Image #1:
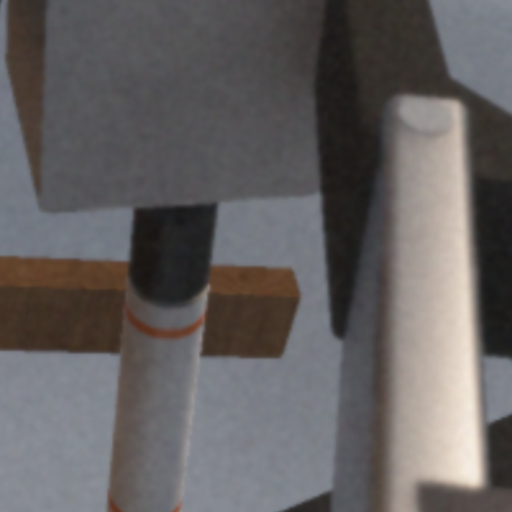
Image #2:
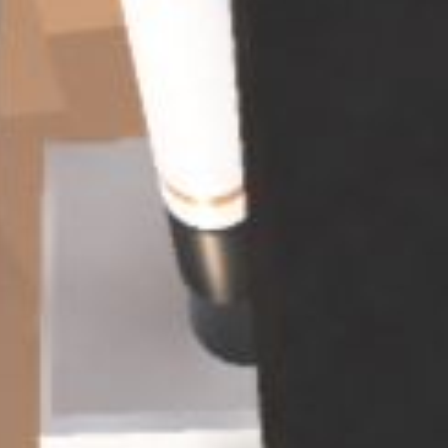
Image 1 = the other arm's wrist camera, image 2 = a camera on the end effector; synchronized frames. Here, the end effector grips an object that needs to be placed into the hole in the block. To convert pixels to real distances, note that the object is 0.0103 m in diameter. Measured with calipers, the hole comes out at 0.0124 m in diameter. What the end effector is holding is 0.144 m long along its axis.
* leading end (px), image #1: (177, 189)
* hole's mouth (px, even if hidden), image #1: (194, 151)
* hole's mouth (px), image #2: (246, 305)
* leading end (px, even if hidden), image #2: (227, 259)
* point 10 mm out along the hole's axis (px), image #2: (247, 250)
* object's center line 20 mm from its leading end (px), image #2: (206, 143)
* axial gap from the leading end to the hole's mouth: 6.5 mm
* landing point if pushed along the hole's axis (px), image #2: (227, 294)
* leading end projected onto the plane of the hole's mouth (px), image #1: (181, 143)
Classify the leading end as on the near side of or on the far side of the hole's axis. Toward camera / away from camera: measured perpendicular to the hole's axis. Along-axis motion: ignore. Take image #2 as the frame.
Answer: far side
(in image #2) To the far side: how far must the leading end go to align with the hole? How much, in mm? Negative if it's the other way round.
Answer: -1.1
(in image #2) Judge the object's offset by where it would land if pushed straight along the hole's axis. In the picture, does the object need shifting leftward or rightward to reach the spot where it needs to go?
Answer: It needs shifting rightward.
